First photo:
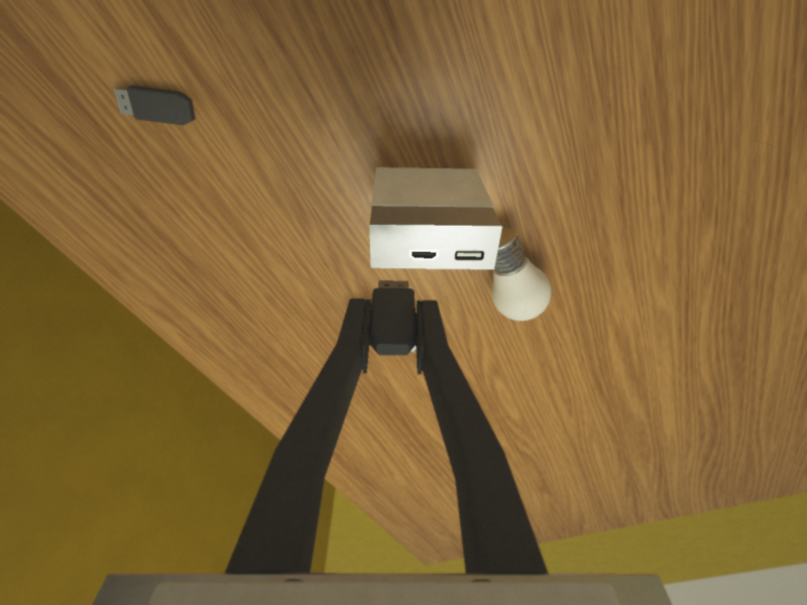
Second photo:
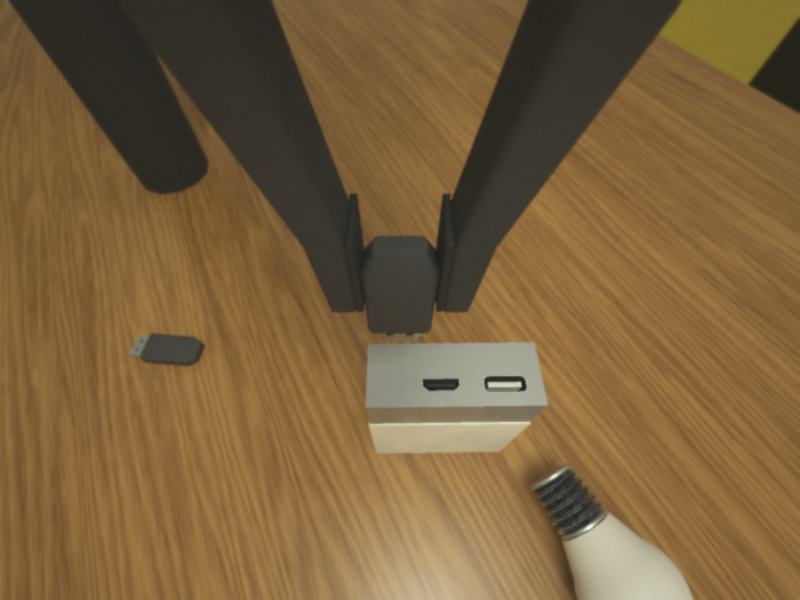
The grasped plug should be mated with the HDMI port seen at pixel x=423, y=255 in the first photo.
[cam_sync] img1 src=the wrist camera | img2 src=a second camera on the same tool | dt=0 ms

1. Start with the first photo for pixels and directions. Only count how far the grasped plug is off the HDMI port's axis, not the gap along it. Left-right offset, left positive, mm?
15.9 mm
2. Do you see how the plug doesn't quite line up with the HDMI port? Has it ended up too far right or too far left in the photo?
It's ended up too far left.
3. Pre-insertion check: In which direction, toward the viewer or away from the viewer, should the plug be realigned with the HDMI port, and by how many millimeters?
Away from the viewer, 5.6 mm
